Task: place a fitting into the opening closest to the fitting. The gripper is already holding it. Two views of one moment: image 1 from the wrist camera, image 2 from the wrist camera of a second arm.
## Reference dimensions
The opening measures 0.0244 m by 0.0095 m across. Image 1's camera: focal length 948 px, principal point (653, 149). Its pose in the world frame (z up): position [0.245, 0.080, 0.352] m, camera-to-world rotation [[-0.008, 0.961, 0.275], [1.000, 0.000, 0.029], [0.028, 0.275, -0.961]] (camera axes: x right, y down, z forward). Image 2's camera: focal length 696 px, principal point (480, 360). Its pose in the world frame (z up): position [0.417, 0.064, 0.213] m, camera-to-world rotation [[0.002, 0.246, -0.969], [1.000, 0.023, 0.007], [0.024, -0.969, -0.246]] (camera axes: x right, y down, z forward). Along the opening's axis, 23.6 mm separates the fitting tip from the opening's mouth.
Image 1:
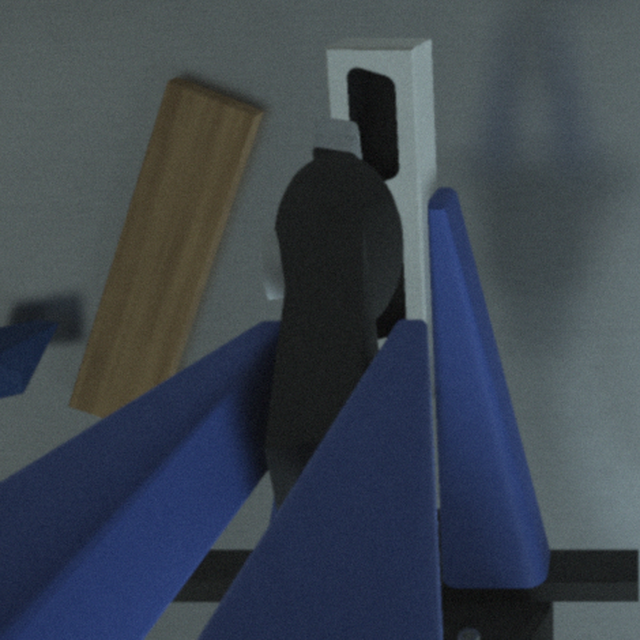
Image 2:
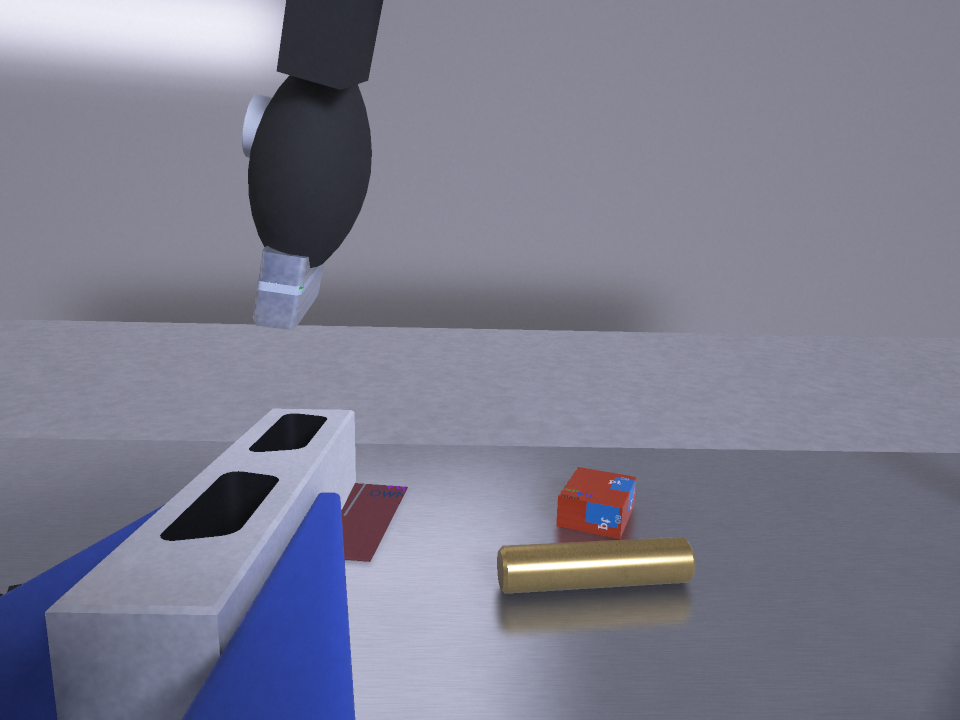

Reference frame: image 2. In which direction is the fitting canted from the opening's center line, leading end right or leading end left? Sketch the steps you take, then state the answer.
Leading end at (288, 307)
30 mm back along its center line: (316, 138)
If it were straight, that would be at (282, 131)
The difference has a component of 33.4 px right
At about 6.26 px/mm, that's 33.4 / 6.26 = 5.3 mm
Its rear end leans asin(5.3 / 30) = 10° that way, so its leading end points left
Answer: left
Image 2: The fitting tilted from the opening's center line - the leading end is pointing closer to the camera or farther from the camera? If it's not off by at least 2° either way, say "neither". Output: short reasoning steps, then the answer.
If it were straight, the fitting would be seen about 83° from end-on
It's seen about 66° from end-on
Its rear end leans 83 - 66 = 17° closer to the camera, so its leading end points farther from the camera
Answer: farther
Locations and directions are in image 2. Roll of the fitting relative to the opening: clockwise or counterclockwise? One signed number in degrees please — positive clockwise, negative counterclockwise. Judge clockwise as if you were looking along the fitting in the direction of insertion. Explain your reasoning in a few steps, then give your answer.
Across its leading end, its midline runs from (270, 303) to (306, 312)
Matched to the opening, that would run from (271, 302) to (306, 312)
So it's rolled about 1° counterclockwise
Answer: -1
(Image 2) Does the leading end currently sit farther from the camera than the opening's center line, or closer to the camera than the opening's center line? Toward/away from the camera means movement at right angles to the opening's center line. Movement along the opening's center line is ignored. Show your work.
Image 2: leading end at (288, 307), opening at (292, 431)
Image 1: leading end at (343, 168), opening at (373, 127)
Let g be the gap along the axis, d the offset away from image 2's camera, and s the offset to the right in image 2
s ≈ 0.2 mm
In image 2 it looks 21.9 mm out along the axis: 0.96 g + 0.29 d = 21.9
In image 1 it looks 2.3 mm across the axis (down is positive): -0.93 d + 0.37 s = 2.3
Solving: g = 23.5 mm, d = -2.4 mm
Answer: closer
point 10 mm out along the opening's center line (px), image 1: (359, 138)
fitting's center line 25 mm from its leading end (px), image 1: (340, 242)
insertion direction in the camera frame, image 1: [-0.02, -0.23, 0.97]
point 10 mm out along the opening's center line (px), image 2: (290, 379)
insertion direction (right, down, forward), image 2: [-0.02, 0.98, 0.20]
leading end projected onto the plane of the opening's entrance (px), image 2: (293, 434)
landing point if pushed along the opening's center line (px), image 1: (378, 139)
